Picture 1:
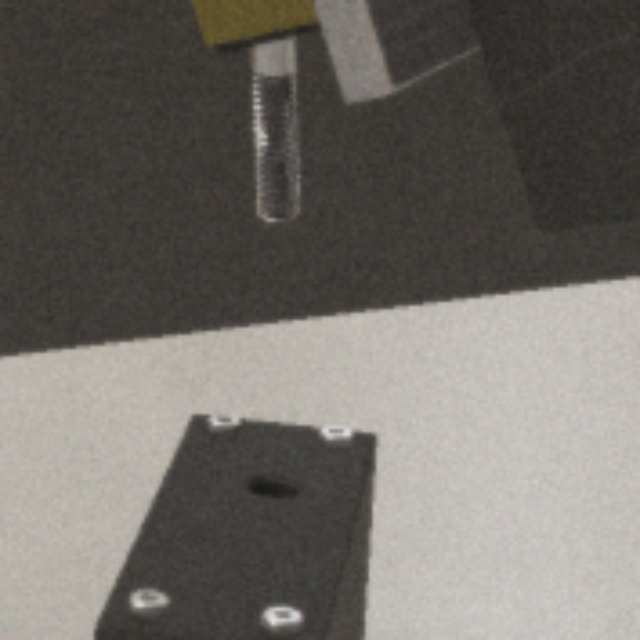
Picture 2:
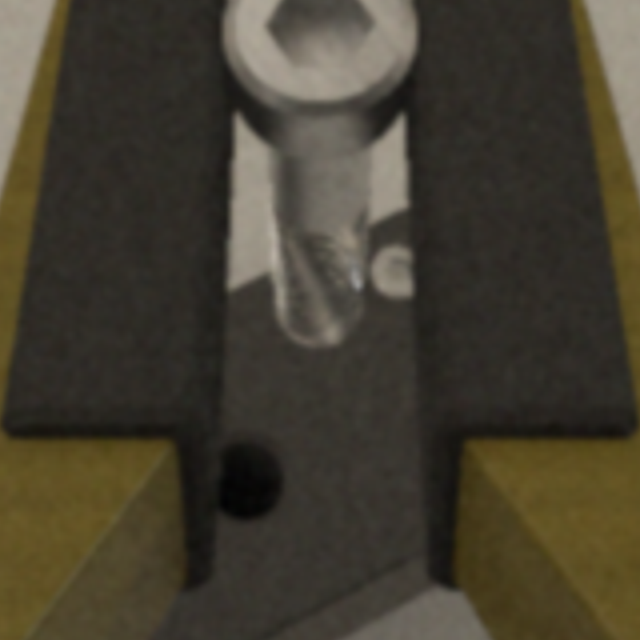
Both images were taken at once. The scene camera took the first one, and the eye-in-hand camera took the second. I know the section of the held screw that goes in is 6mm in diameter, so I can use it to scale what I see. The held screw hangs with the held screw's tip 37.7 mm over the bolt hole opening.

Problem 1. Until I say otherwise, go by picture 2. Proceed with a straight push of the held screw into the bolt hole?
No. Tilt the held screw's rear end 7.5° to the right, pivoting on its leading end. Move the held screw 1.3 mm to the left and 2.6 mm toward the bottom of the picture. Then guide it straight in.
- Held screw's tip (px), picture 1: (278, 214)
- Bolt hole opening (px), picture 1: (274, 486)
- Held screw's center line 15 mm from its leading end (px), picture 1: (275, 108)
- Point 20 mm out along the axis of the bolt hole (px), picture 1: (282, 346)
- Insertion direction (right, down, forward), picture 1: [-0.03, 0.98, 0.21]
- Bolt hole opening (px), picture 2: (246, 478)
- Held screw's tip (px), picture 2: (320, 305)
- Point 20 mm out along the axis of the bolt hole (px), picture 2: (272, 414)
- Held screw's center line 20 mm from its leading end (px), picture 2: (320, 188)
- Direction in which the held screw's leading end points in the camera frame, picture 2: [0.00, 0.54, 0.84]
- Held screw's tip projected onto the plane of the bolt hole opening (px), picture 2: (262, 447)
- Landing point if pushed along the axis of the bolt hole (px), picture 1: (264, 478)
